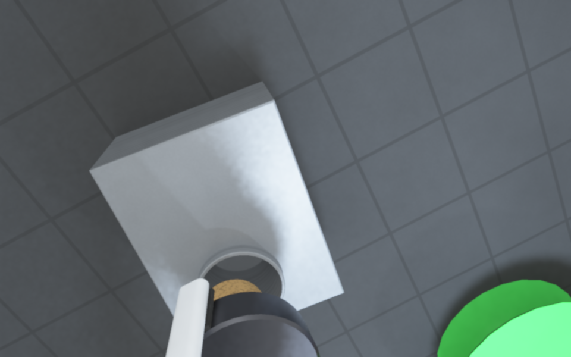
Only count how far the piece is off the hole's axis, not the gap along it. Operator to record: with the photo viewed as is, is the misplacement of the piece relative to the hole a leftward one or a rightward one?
Leftward
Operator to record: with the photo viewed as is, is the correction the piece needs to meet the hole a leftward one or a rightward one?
Rightward
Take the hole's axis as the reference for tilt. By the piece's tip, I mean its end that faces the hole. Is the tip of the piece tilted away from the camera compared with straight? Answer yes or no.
yes
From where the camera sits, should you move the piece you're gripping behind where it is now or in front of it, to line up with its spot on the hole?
In front
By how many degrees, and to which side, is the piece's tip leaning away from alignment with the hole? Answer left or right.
6 degrees, left
